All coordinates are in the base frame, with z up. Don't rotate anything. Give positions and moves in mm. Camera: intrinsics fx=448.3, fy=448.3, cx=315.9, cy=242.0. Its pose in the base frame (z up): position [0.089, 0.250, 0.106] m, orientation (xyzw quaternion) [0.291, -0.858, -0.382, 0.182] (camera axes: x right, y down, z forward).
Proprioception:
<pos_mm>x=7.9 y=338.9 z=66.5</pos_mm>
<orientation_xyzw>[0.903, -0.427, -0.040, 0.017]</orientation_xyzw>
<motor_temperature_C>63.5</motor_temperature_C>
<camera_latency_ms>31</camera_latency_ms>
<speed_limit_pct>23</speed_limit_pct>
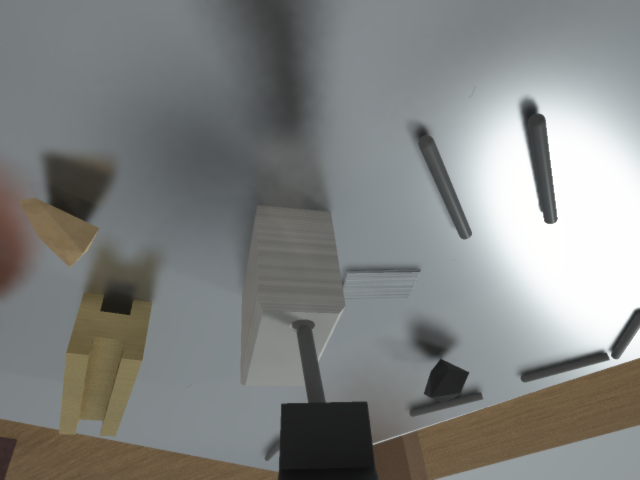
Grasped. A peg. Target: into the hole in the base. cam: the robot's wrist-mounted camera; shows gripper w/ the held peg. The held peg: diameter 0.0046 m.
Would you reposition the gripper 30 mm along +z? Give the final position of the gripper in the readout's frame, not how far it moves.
x=7.9 y=338.9 z=96.5
